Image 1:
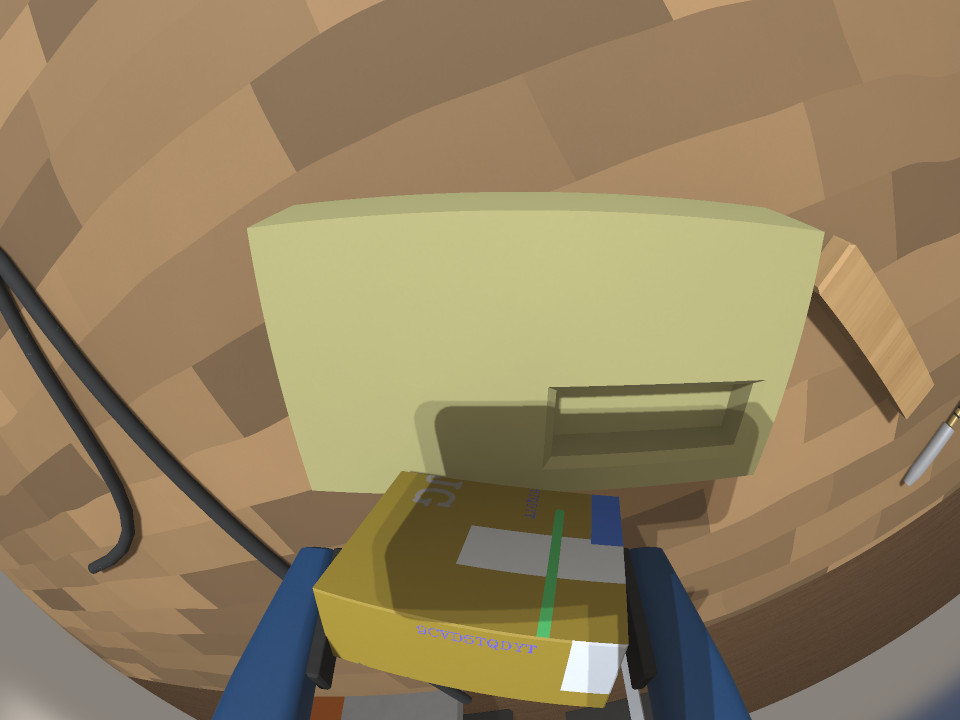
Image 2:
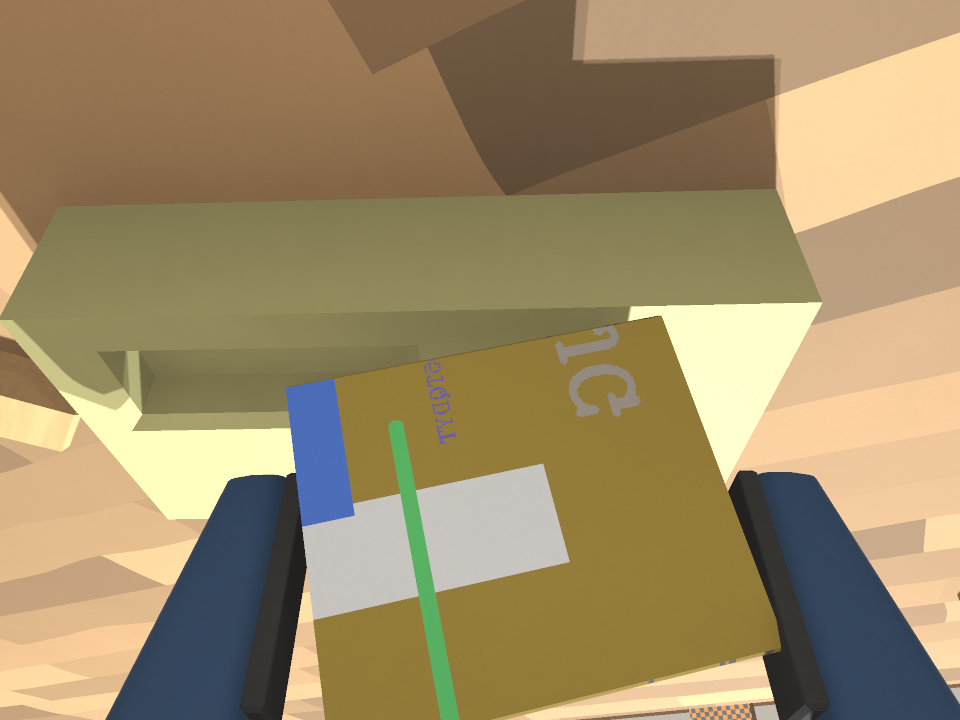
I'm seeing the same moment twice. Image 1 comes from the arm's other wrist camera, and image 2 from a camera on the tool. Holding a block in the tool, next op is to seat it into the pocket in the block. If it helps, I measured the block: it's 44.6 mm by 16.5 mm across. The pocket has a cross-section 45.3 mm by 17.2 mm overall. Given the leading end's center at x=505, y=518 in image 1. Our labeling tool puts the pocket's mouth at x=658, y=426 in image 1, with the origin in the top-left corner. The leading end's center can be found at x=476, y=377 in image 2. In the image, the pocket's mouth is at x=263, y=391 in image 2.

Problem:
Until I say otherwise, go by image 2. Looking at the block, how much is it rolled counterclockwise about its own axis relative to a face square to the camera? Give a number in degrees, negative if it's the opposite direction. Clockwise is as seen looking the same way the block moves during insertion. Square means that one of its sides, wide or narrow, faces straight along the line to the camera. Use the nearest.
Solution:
-7
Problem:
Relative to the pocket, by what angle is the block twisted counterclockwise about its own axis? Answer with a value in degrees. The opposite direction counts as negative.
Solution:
-1
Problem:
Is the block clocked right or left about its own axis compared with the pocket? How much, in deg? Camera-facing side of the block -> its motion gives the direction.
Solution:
right, 1°
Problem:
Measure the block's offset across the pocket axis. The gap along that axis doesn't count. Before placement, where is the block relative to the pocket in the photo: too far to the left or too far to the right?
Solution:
It's too far to the right.
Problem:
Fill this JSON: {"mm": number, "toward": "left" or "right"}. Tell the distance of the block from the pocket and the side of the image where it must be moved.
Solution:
{"mm": 28.8, "toward": "left"}
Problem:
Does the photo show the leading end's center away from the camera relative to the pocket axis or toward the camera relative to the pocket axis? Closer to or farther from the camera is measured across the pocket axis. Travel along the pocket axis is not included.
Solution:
toward
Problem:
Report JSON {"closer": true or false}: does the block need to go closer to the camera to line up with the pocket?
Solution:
{"closer": false}
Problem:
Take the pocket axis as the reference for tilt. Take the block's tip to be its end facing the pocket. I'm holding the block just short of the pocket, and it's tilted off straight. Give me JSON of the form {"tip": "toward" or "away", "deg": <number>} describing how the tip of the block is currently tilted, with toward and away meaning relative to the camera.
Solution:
{"tip": "toward", "deg": 10}
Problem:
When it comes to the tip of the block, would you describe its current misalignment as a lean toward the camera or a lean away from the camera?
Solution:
Toward
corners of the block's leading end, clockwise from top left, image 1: x=402, y=470, x=618, y=495, x=606, y=559, x=406, y=531
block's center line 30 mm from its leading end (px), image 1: x=472, y=623
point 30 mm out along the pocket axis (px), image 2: x=221, y=585
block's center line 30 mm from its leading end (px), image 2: x=536, y=623
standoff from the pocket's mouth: 9.4 mm
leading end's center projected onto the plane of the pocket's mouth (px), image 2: x=476, y=320
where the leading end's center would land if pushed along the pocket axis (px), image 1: x=503, y=487
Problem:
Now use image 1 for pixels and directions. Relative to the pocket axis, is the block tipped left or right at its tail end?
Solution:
left
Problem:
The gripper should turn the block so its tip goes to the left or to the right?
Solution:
So the tip goes to the left.
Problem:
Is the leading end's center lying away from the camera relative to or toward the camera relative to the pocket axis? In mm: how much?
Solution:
away, 5.2 mm
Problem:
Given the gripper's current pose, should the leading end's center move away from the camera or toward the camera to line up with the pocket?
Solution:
toward
